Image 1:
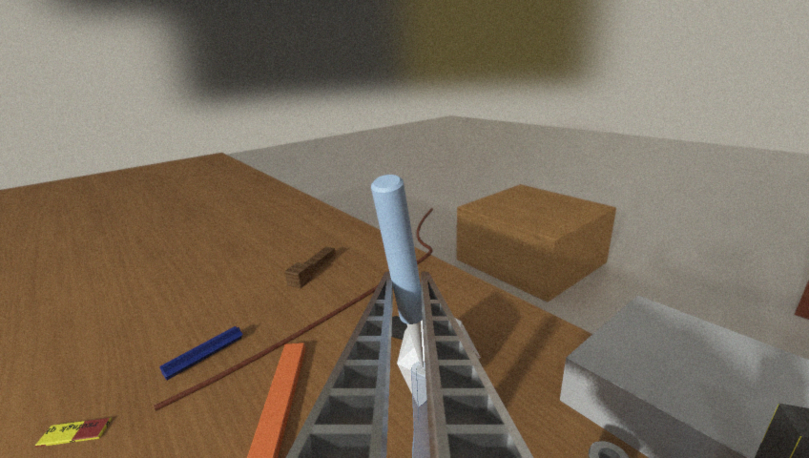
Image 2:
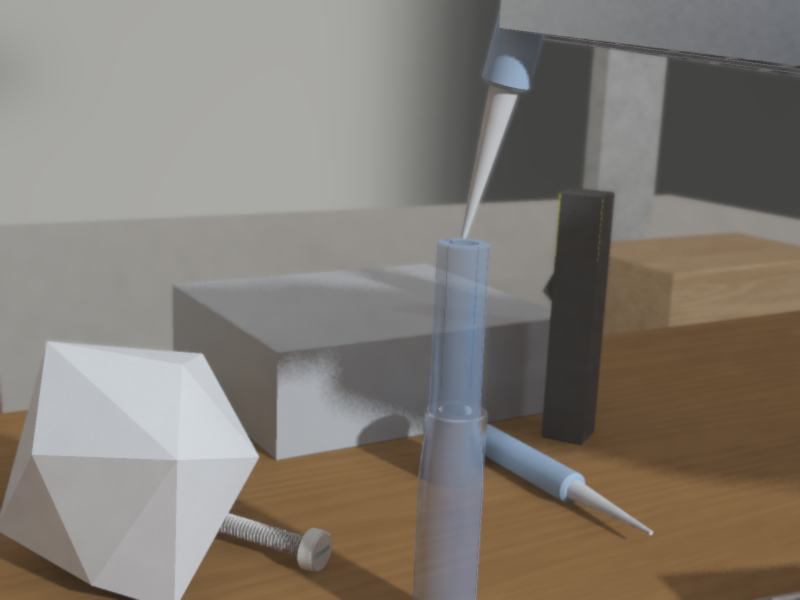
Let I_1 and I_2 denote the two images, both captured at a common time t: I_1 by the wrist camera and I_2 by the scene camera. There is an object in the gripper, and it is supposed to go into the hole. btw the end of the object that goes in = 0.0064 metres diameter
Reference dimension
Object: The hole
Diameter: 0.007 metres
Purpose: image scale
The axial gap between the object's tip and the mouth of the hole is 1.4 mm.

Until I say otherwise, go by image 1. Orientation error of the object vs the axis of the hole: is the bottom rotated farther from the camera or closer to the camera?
farther
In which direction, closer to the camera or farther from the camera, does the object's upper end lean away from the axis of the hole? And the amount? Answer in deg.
12° closer
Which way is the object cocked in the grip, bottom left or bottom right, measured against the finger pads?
right
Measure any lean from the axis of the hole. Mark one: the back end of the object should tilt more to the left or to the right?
right
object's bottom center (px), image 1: (422, 366)
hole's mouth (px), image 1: (423, 368)
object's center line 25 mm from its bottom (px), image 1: (415, 330)
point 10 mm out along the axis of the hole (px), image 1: (423, 351)
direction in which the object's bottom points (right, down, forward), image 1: [0.14, 0.80, 0.58]
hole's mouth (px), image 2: (463, 242)
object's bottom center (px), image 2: (463, 237)
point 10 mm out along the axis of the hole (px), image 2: (465, 198)
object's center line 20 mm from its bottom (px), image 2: (486, 151)
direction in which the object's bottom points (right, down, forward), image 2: [-0.23, 0.91, 0.35]
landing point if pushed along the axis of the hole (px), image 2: (463, 243)
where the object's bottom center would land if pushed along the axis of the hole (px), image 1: (422, 368)
